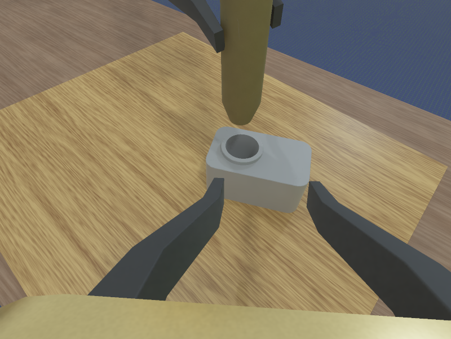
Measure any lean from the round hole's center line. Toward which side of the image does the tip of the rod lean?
Right
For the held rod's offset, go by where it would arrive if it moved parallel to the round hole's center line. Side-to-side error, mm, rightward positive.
-4.5 mm
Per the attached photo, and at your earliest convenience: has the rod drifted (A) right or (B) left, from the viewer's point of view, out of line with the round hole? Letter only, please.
B
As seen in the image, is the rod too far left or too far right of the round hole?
Too far left
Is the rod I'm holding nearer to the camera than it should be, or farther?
It's nearer than it should be.
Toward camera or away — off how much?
2.2 mm toward the camera.
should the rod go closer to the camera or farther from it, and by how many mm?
farther from the camera, 2.2 mm
